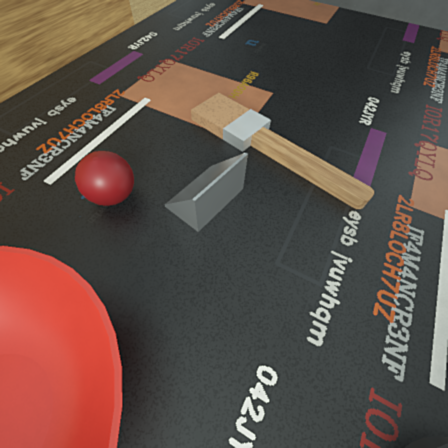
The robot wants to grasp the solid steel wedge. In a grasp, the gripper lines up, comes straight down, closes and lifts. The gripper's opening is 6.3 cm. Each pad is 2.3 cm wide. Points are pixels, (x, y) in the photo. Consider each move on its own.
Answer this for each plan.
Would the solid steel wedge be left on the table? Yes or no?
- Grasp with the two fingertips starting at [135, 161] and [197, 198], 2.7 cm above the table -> Yes
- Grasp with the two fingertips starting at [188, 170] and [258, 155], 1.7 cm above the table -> Yes
